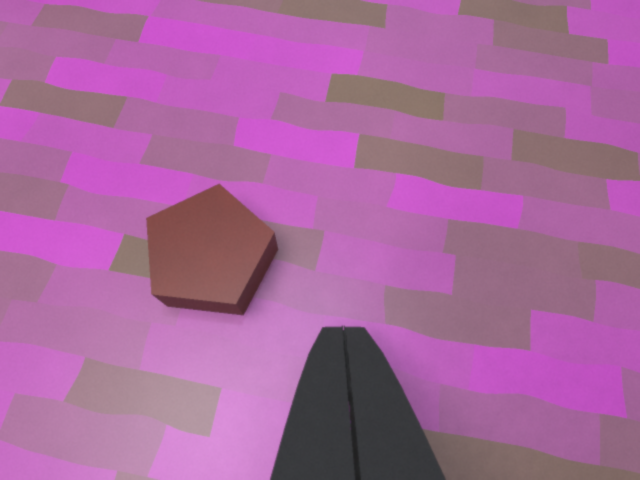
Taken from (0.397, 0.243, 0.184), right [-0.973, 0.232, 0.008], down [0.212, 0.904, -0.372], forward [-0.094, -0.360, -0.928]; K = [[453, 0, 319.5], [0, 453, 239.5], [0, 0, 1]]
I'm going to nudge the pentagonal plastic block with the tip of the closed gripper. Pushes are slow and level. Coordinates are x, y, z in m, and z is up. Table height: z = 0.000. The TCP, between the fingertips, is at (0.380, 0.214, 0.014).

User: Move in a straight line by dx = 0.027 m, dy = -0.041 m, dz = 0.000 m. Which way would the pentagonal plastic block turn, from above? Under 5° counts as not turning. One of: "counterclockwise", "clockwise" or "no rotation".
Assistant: counterclockwise

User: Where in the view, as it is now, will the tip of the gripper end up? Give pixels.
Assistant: (252, 245)

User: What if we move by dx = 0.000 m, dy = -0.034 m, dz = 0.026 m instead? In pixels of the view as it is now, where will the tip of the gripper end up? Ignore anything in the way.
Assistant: (322, 220)
